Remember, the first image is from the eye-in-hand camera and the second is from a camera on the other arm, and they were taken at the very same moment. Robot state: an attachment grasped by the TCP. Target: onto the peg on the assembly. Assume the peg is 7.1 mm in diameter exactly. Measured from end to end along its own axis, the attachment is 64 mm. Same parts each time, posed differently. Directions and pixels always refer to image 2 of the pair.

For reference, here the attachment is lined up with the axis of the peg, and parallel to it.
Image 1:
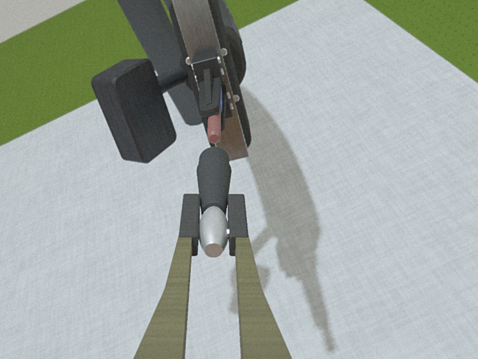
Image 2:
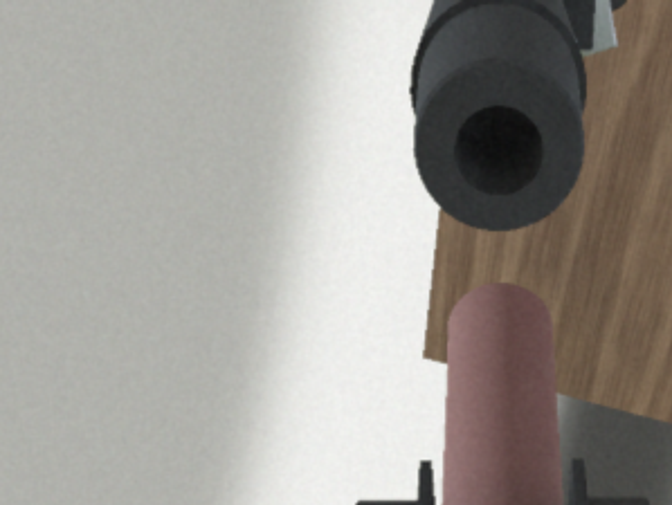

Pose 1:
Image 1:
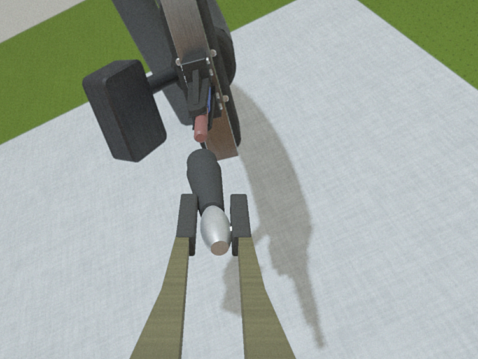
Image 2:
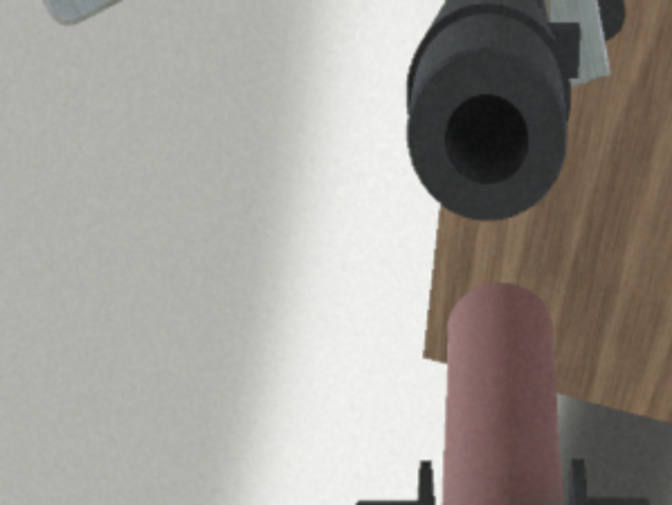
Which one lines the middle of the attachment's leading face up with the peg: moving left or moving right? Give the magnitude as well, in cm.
0.1 cm right
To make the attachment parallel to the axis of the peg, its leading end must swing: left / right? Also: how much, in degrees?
1° right
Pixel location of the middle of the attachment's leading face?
[486, 140]
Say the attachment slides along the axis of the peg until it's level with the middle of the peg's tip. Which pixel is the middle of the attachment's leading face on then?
[485, 342]
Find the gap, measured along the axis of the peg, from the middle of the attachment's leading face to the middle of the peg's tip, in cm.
2.9

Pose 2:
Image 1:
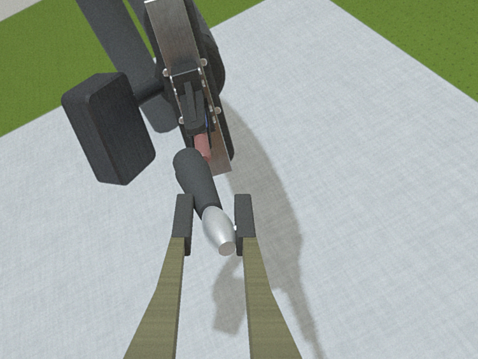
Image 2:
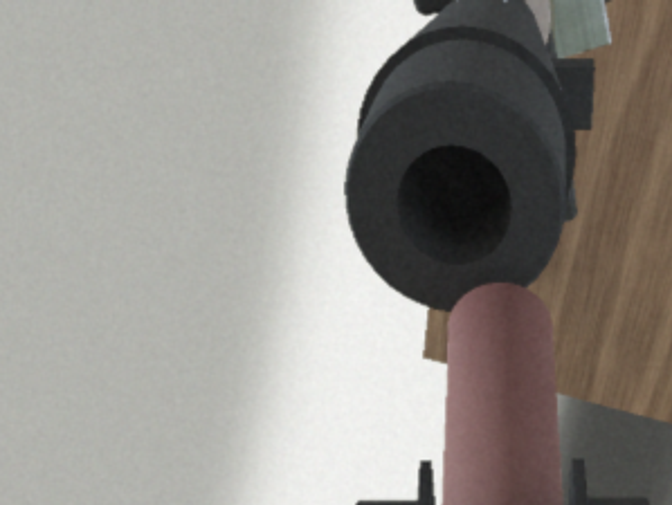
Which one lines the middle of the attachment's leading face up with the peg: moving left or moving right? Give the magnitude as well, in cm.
0.3 cm right
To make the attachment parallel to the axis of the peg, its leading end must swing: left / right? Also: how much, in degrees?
3° right
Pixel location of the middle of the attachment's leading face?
[454, 207]
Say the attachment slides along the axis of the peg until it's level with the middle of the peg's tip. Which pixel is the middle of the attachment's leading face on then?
[453, 218]
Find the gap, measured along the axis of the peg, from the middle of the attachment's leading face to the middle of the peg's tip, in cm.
0.1

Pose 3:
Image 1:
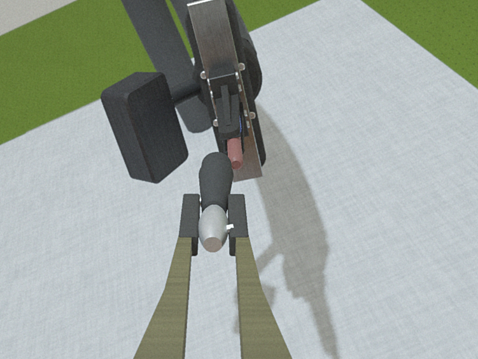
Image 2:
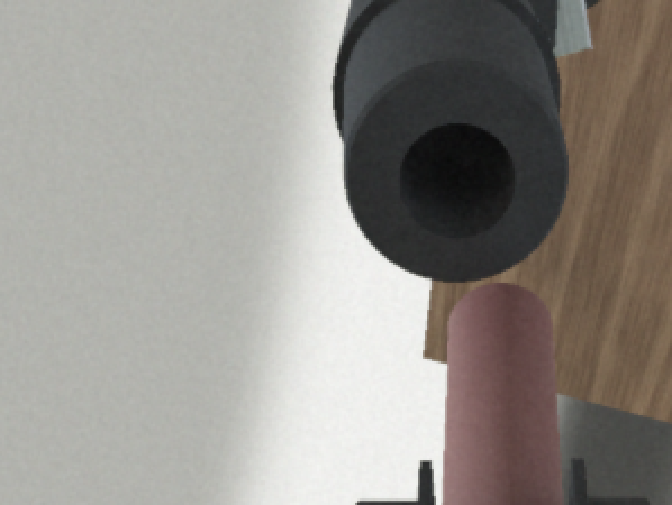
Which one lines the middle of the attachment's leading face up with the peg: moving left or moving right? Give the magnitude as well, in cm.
0.3 cm right
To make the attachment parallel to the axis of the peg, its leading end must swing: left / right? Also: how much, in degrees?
5° left
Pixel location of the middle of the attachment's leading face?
[457, 183]
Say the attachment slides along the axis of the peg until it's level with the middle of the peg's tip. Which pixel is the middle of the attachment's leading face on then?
[456, 195]
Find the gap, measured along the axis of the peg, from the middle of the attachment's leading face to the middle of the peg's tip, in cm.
0.1
